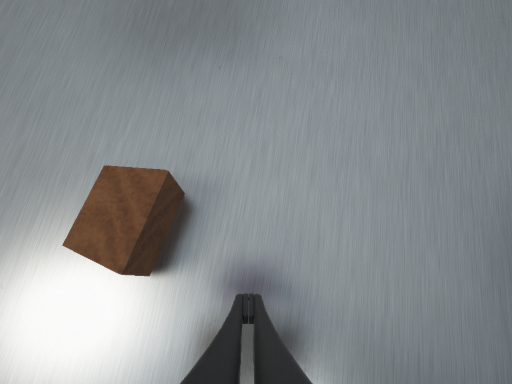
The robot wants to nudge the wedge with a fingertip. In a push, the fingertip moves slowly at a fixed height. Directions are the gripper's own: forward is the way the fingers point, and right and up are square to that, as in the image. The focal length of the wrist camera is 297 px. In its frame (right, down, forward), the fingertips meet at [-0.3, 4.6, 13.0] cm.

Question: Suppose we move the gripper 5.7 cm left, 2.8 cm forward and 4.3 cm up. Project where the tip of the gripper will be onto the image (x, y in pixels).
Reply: [133, 182]

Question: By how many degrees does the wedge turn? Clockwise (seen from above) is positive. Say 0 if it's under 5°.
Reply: -23
